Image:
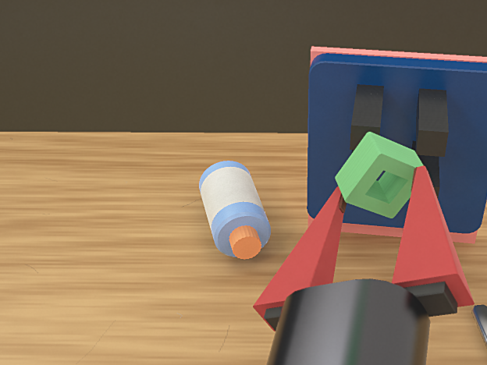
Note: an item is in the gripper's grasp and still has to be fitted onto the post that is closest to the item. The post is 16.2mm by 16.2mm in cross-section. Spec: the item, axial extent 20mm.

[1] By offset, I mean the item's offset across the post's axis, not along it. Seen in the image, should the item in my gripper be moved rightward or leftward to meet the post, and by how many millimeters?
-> Leftward, 7 mm
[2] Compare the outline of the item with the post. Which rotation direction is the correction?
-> Counterclockwise
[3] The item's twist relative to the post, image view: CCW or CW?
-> CW
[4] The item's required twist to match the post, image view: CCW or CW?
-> CCW
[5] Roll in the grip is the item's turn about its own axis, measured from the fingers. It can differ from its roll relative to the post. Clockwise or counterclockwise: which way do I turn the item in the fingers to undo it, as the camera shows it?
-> clockwise
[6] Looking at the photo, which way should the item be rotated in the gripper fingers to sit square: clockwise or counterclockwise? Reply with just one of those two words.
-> clockwise
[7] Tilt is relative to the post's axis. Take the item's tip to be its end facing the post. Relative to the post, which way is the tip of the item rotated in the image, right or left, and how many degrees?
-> Left, 21 degrees
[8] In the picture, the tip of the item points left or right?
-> left
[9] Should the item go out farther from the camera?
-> Yes
